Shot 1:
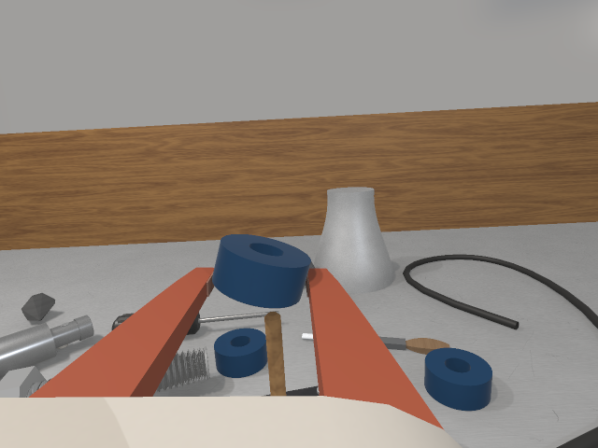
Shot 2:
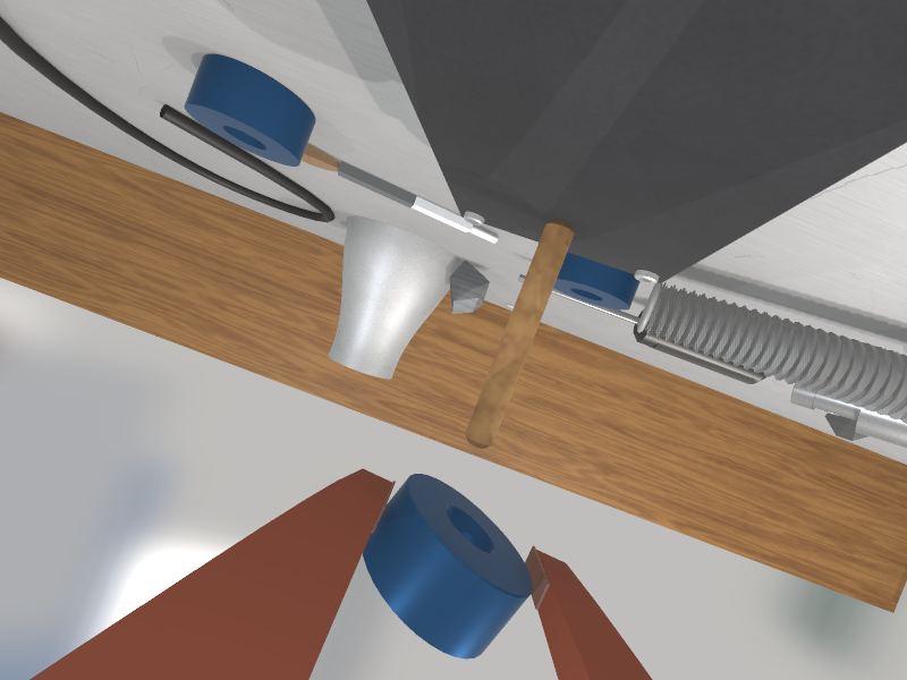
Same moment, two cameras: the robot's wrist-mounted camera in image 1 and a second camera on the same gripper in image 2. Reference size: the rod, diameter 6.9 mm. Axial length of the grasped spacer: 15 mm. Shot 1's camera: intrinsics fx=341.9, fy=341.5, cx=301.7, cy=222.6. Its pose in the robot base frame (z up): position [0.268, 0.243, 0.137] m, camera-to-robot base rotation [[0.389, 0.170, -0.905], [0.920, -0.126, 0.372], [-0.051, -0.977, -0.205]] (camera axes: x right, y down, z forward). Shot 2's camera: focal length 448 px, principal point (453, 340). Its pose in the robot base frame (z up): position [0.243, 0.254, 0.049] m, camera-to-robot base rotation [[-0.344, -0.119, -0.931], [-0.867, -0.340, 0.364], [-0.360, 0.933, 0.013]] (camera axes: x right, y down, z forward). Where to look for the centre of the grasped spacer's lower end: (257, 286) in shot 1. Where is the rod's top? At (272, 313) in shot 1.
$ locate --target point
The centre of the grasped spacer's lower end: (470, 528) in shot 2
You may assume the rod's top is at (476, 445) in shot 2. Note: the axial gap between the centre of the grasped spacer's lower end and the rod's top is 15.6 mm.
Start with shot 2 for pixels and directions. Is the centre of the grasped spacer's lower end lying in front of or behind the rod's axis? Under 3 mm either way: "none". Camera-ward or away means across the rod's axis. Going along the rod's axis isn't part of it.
in front
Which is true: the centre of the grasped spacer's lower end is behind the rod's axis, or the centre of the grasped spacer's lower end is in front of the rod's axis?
in front
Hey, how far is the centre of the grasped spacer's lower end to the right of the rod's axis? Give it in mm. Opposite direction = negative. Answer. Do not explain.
5.4
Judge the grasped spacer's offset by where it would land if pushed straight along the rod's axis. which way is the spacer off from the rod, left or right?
right
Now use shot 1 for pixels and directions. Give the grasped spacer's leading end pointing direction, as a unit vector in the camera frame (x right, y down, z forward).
[-0.26, 0.95, 0.18]
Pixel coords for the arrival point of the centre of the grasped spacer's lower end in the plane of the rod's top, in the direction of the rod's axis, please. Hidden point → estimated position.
(260, 323)
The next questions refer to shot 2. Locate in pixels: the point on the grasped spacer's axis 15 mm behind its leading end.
(426, 581)
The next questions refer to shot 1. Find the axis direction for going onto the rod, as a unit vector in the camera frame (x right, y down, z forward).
[0.05, 0.98, 0.21]
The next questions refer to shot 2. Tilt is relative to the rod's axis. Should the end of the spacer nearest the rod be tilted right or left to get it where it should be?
left
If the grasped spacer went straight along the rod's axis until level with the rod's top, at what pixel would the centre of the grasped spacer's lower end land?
(496, 461)
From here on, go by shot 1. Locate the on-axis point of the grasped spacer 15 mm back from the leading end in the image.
(266, 250)
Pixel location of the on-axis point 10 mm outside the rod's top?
(270, 291)
